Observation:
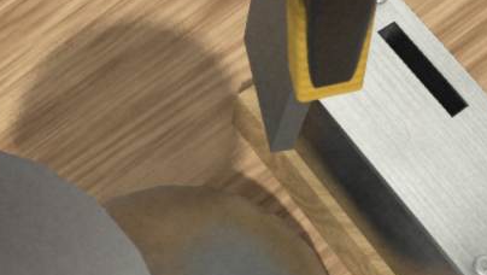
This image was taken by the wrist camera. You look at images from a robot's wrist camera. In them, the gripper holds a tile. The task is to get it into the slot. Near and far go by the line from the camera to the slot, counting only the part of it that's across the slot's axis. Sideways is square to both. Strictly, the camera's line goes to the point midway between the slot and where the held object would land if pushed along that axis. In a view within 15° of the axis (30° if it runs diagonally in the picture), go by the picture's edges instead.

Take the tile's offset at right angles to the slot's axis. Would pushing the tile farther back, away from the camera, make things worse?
No

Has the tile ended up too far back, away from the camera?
No

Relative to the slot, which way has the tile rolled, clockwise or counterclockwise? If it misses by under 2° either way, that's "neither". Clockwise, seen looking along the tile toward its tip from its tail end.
Clockwise

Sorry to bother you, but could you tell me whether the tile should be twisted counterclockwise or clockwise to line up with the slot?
Counterclockwise

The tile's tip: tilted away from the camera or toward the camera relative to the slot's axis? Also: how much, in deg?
0°
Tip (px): (267, 93)
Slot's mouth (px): (422, 68)
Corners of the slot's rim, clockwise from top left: (378, 32), (394, 22), (467, 105), (452, 116)

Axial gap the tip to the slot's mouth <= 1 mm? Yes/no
No
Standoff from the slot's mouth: 16 mm
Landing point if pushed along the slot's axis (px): (258, 124)
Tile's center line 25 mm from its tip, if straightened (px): (283, 28)
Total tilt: 0°
